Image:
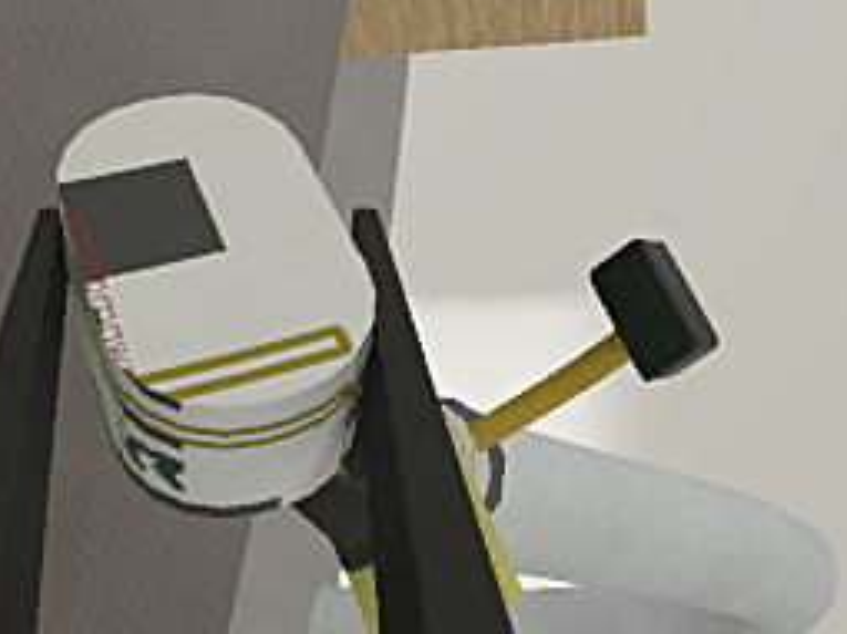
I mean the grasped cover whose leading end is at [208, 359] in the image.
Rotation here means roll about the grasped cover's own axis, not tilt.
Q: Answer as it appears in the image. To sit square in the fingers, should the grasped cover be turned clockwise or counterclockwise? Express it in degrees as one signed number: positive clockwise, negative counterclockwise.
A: 18
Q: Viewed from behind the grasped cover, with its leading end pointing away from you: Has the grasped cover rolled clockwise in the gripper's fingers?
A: no
